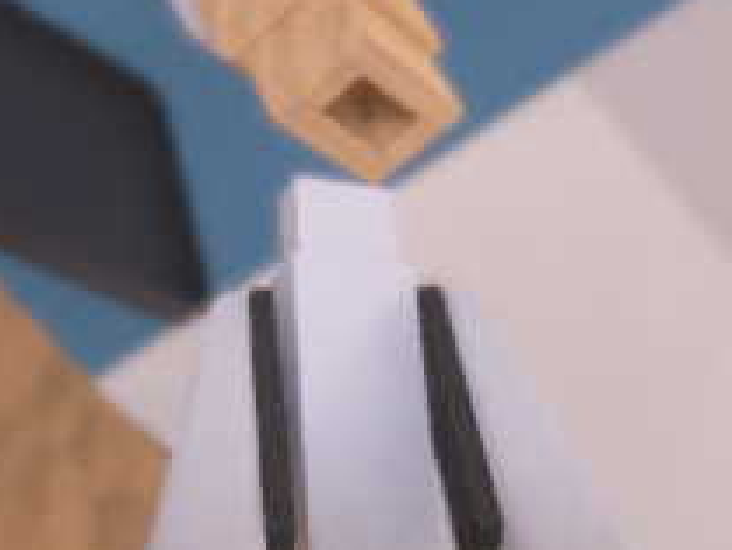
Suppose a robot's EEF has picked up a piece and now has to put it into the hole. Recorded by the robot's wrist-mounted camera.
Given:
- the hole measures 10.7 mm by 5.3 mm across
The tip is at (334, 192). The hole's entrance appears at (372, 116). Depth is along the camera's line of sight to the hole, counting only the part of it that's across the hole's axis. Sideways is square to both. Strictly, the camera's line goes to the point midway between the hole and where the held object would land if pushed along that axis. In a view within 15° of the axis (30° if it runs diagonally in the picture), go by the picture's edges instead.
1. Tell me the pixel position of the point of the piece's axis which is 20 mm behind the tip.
(350, 400)
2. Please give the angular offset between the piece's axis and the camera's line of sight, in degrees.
62
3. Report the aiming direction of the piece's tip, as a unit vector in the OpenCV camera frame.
[0.00, -0.89, 0.47]
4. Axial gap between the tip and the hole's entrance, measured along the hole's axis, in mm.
8.7 mm
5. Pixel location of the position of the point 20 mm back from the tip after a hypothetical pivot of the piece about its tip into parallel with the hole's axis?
(421, 365)
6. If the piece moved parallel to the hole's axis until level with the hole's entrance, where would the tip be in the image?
(302, 127)
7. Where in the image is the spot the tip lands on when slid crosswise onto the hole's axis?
(407, 180)
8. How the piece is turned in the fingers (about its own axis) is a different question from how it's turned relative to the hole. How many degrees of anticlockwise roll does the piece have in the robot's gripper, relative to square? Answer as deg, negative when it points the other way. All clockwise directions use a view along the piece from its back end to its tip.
-18
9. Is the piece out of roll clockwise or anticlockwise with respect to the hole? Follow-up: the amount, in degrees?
33 degrees anticlockwise
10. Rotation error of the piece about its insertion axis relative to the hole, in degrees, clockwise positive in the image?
-33
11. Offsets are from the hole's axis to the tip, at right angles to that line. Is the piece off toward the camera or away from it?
toward
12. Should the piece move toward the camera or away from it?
away
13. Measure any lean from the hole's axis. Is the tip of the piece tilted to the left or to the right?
The tip is tilted to the right.
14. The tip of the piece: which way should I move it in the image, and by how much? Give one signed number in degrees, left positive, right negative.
20°
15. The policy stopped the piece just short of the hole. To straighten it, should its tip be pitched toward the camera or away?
Its tip should be pitched away from the camera.
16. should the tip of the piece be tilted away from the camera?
yes
